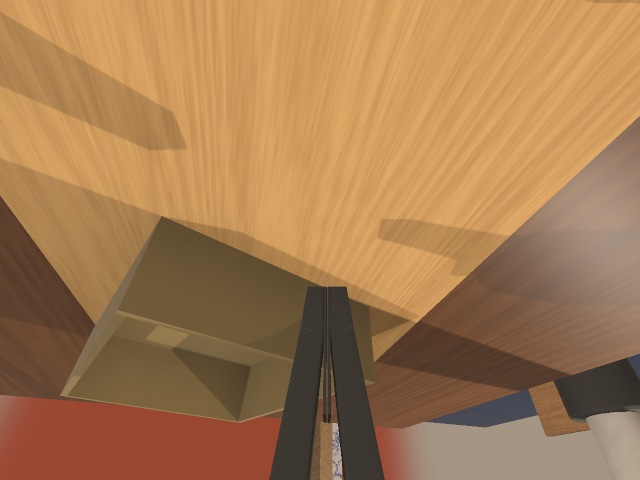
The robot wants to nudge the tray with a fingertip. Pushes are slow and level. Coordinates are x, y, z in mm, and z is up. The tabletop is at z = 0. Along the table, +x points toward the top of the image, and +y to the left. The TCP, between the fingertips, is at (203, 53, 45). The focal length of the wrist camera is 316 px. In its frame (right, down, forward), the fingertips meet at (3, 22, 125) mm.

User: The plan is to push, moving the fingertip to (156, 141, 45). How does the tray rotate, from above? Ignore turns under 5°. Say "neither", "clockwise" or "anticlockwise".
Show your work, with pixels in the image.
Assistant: The push goes from (327, 296) to (153, 339).
In the image, it goes mostly left.
The center of mass is at (215, 340). Projected to the push's height, it's at (206, 379).
The push's line passes above the center of mass.
Pushing left, above the center of mass, turns it counterclockwise.
Answer: anticlockwise
